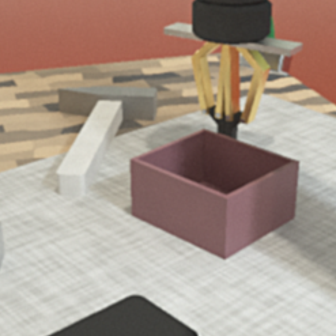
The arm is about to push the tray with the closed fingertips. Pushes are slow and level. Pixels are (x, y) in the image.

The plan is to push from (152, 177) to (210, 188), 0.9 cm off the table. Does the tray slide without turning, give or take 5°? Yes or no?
No
